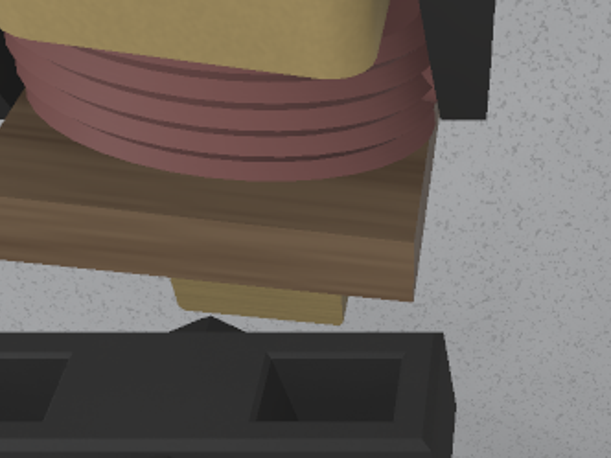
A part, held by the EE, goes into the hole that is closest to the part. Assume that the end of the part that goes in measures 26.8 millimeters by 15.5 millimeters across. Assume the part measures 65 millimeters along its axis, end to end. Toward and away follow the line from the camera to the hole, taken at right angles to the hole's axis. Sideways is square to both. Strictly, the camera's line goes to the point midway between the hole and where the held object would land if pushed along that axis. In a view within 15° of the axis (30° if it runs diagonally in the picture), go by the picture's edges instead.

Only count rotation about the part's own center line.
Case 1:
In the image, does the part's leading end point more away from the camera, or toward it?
away
